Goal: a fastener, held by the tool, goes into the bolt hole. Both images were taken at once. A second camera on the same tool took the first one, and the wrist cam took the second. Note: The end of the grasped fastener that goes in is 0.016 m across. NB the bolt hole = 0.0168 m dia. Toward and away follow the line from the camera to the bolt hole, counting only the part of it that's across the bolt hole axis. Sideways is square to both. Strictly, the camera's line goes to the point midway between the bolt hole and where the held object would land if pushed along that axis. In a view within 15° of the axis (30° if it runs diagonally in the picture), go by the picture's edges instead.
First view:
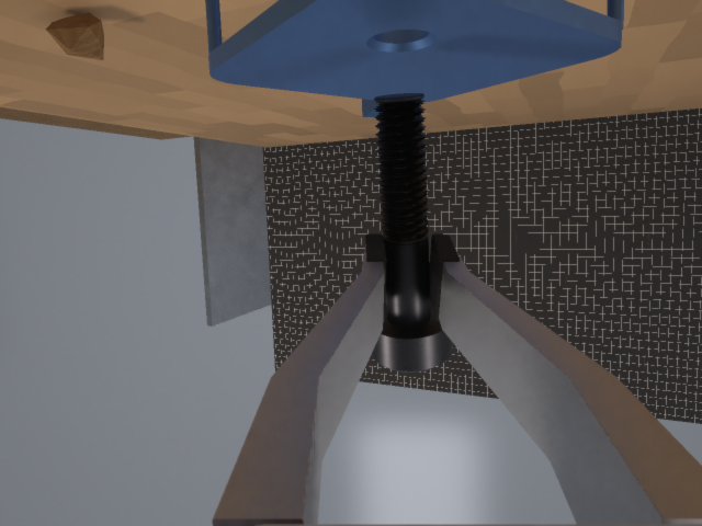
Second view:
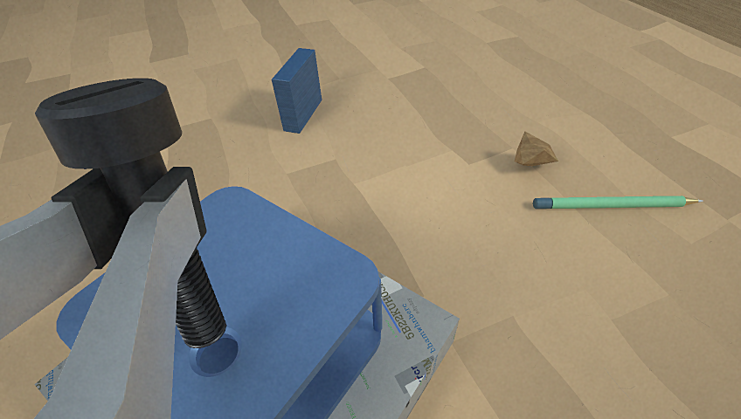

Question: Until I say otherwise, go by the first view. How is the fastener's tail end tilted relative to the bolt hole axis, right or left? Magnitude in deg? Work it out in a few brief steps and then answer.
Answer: Tip at (399, 95)
50 mm back along its center line: (405, 249)
If it were straight, that would be at (403, 259)
The difference has a component of 3.0 px right
At about 3.07 px/mm, that's 3.0 / 3.07 = 1.0 mm
Its tail end leans asin(1.0 / 50) = 1° that way, so its tip points left
Answer: 1 deg right
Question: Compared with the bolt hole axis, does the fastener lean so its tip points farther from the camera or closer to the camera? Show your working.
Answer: If it were straight, the fastener would be seen about 79° from end-on
It's seen about 94° from end-on
Its tail end leans 94 - 79 = 15° farther from the camera, so its tip points closer to the camera
Answer: closer
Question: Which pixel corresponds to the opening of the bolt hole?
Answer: (401, 41)
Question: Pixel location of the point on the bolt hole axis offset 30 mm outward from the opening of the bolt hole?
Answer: (403, 144)
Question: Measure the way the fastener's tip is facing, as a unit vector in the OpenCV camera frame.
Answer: [-0.08, -0.92, -0.37]
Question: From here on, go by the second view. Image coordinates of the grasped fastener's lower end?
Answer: (205, 332)
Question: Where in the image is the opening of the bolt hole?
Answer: (215, 350)
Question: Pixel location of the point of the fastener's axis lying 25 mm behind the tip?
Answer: (184, 282)
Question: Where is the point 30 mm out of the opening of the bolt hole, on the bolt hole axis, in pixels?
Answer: (188, 314)
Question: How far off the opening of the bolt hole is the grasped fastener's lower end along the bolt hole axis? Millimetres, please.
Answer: 15.4 mm
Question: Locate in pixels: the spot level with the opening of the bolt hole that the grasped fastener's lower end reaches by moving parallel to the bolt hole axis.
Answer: (218, 349)
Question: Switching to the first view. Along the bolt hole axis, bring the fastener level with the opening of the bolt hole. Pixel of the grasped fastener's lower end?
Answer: (397, 42)
